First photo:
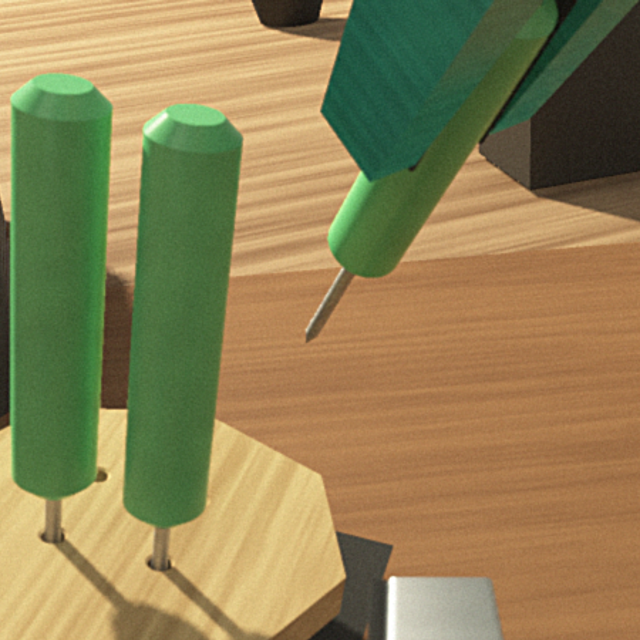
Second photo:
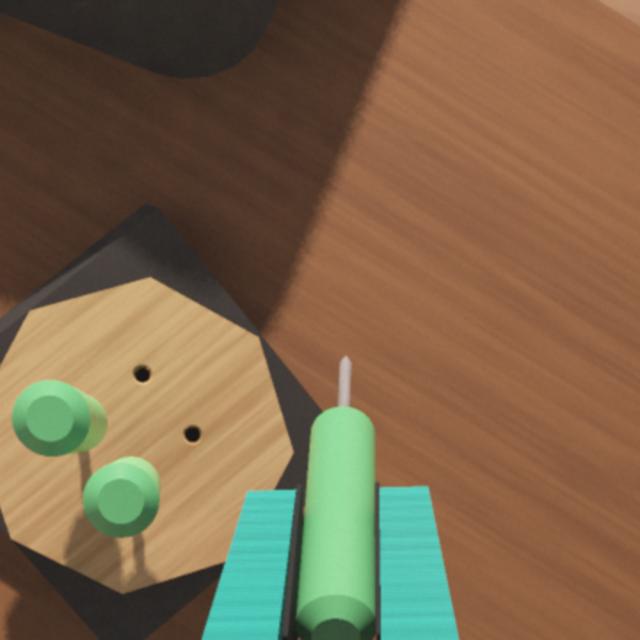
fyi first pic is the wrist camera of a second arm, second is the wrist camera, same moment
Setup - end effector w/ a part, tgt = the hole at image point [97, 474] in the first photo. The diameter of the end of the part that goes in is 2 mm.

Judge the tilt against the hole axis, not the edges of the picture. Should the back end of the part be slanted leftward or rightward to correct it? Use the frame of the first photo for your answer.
It should be slanted leftward.

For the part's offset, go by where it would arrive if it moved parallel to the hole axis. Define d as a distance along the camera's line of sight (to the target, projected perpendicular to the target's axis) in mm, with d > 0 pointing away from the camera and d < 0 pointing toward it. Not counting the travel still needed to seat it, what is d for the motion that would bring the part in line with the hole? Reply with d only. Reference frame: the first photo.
-22

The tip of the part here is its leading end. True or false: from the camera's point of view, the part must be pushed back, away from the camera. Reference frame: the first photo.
False

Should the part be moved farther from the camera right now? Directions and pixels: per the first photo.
No

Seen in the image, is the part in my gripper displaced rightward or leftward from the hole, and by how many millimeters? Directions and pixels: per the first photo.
Rightward, 27 mm

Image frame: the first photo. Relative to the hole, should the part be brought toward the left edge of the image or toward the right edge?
It should be brought toward the left edge.

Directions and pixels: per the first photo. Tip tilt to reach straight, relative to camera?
31° toward the camera.

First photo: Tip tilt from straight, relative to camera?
31° away from the camera.

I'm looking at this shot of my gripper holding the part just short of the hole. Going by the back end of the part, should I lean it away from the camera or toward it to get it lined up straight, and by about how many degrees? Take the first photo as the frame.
Away from the camera, 31°
